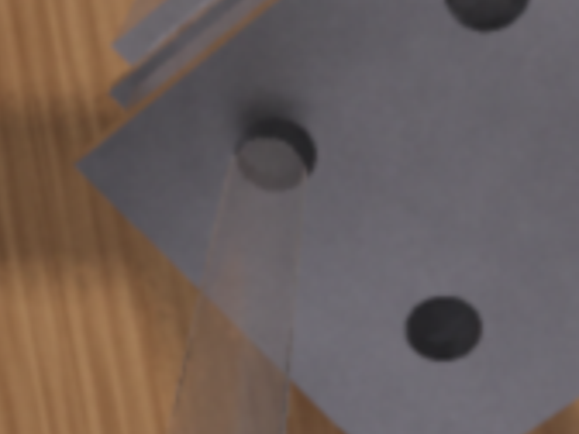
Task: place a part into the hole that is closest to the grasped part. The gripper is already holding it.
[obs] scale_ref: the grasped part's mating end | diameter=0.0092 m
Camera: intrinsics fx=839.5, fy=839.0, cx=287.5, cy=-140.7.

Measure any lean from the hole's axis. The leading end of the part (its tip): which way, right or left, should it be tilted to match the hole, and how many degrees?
Left, 3°
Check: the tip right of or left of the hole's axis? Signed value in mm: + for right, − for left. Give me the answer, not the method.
-0.9
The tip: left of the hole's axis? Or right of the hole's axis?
Left
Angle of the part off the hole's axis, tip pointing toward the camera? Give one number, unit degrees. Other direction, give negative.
+2
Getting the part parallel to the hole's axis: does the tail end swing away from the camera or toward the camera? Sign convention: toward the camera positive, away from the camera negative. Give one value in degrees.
+2
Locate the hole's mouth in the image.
[276, 154]
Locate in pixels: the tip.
[267, 169]
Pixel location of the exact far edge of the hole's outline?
[273, 191]
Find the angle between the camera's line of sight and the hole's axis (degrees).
32 degrees
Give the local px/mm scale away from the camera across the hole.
7.3
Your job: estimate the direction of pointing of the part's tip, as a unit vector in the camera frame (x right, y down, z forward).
[0.07, -0.25, 0.97]
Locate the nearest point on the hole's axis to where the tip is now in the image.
[274, 174]
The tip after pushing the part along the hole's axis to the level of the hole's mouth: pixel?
[269, 150]
